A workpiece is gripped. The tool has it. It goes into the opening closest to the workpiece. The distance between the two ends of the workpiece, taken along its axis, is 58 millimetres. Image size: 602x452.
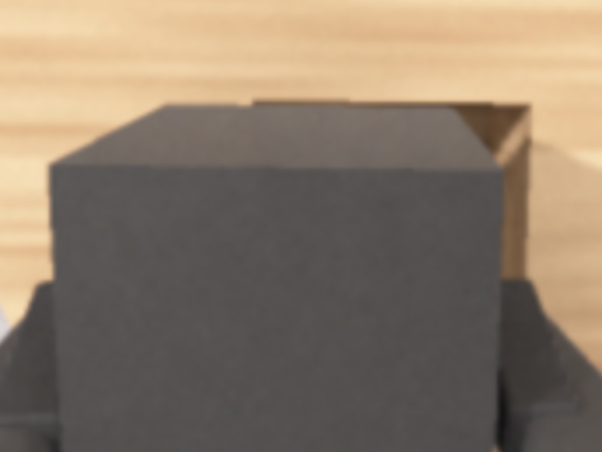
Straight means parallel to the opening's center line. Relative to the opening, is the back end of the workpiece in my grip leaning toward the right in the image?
No
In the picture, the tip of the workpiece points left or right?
right
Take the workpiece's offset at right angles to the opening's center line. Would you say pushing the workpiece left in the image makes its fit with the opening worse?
Yes
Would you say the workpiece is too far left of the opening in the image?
Yes
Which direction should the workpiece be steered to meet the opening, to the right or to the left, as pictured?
It should be steered to the right.
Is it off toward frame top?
Yes
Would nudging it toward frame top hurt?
Yes
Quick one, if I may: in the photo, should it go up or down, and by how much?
Down, 1.0 mm
